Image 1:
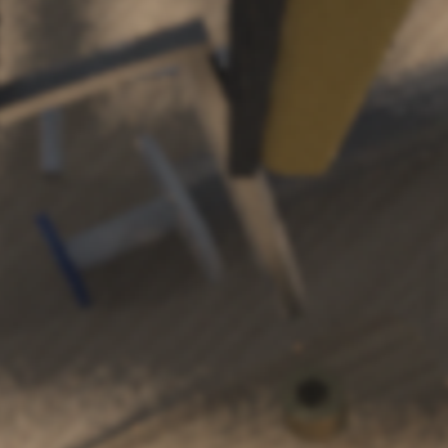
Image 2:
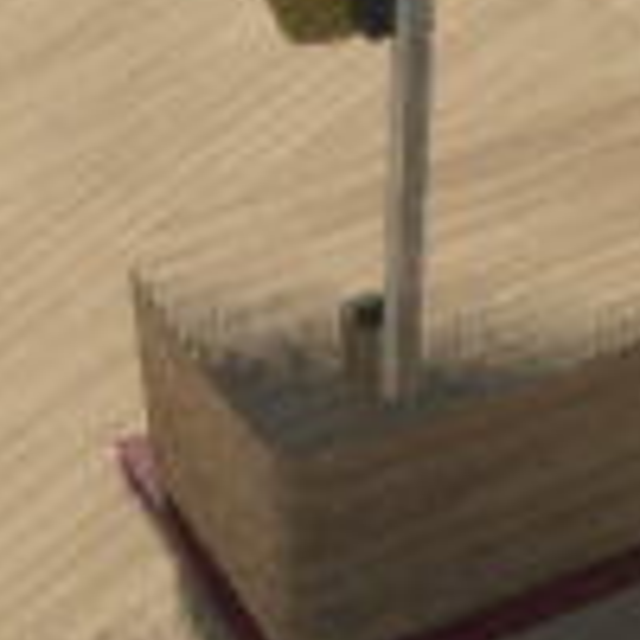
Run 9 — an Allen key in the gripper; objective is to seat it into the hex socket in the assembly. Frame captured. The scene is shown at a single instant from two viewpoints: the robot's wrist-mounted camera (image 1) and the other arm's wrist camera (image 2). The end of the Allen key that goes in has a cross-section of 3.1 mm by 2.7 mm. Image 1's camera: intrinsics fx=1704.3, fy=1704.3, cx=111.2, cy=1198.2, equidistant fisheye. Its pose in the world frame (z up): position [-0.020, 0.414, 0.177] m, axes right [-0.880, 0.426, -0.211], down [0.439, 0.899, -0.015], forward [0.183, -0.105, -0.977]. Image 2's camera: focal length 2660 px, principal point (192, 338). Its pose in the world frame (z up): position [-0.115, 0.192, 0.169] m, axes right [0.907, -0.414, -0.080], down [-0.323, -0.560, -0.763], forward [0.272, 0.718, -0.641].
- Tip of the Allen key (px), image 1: (293, 308)
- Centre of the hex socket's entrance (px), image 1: (312, 393)
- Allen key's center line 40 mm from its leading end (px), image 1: (200, 68)
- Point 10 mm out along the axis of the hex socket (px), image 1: (300, 342)
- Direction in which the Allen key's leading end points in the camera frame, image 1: [0.27, -0.01, 0.96]
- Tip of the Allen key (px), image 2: (400, 391)
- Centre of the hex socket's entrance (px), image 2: (378, 315)
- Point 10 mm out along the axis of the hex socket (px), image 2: (373, 216)
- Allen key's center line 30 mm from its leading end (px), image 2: (411, 63)
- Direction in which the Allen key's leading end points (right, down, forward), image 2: [0.02, 0.78, 0.62]
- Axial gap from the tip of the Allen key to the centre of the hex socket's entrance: 0.2 mm
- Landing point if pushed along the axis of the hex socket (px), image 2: (400, 393)
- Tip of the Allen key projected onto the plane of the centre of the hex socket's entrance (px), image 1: (293, 309)
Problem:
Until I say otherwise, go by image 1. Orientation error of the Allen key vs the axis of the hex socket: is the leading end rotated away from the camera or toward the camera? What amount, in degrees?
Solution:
Away, 1 deg
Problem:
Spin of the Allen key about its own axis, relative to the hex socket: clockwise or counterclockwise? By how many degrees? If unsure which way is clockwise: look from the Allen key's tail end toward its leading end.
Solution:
Hard to tell from this view: probably between 20 deg clockwise and 17 deg counterclockwise. A closer look or another angle would help.
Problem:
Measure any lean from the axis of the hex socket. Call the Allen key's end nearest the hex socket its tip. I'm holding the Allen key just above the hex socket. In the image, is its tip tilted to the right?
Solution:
Yes
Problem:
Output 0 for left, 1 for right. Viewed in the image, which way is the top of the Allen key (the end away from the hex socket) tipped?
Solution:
0
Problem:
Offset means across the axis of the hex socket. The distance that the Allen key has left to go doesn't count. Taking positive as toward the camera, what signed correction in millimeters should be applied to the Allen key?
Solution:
+9.7 mm
